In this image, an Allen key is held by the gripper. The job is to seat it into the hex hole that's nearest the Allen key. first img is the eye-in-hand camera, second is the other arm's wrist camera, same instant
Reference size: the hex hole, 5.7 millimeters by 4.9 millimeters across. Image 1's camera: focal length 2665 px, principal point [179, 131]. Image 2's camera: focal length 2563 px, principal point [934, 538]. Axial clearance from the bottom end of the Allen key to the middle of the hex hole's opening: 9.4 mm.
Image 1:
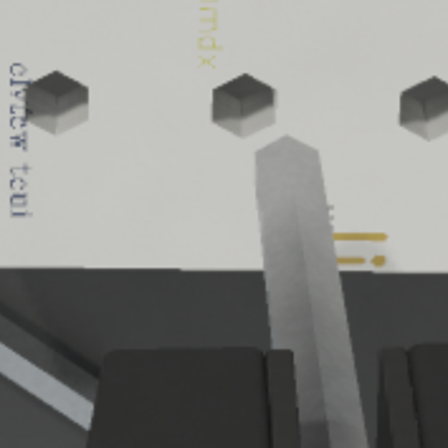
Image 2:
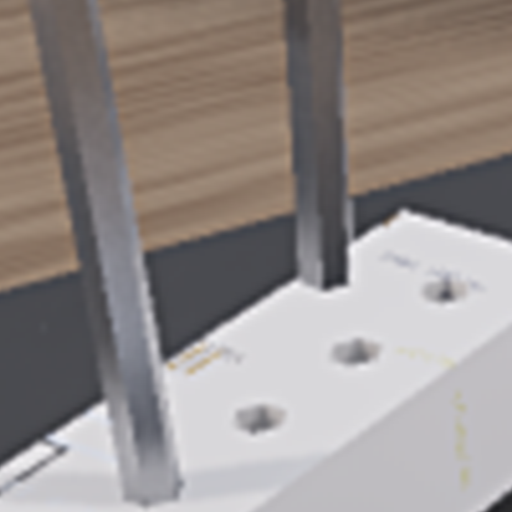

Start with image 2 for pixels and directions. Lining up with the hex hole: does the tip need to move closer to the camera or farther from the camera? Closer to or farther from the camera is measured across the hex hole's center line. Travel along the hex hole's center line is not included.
Farther
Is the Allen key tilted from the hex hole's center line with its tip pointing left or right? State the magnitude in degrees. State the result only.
Left, 4 deg
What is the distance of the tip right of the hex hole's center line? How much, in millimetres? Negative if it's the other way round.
-1.9
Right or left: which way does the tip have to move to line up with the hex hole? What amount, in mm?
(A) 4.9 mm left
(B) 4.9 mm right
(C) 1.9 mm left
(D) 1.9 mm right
D
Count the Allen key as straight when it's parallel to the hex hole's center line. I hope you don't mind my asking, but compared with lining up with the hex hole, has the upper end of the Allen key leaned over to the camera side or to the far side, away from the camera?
Camera side
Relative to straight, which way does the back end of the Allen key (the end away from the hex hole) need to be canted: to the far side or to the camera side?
Far side
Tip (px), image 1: [286, 166]
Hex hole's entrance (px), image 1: [244, 106]
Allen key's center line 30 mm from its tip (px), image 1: [312, 358]
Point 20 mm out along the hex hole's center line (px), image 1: [254, 239]
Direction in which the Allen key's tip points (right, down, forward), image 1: [-0.02, -0.39, 0.92]
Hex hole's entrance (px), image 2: [355, 352]
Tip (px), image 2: [326, 280]
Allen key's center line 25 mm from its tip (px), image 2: [314, 42]
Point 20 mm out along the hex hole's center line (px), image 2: [332, 168]
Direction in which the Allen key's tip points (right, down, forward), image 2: [-0.10, 0.79, 0.60]
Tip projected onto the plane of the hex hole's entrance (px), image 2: [337, 364]
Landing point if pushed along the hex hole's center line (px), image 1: [280, 106]
